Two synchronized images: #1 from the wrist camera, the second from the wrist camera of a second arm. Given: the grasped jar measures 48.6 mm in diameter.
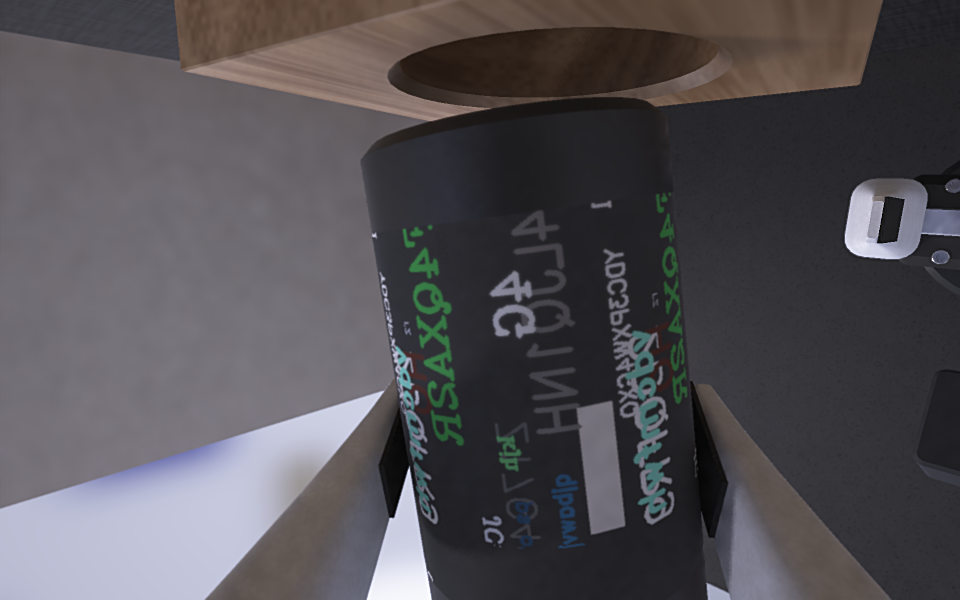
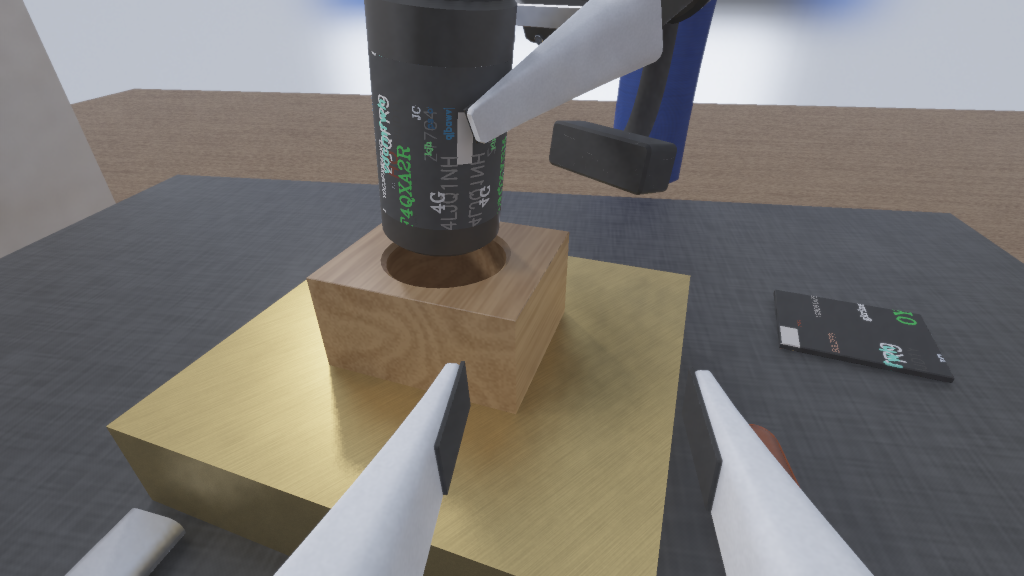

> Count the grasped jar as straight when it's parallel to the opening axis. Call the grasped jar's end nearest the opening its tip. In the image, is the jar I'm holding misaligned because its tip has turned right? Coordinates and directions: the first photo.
No
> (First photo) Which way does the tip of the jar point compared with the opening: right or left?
Left
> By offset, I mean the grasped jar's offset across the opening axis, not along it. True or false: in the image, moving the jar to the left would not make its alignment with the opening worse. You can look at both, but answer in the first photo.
False
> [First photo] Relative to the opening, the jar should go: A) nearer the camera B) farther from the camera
B
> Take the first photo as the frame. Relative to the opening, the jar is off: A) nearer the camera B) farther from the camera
A
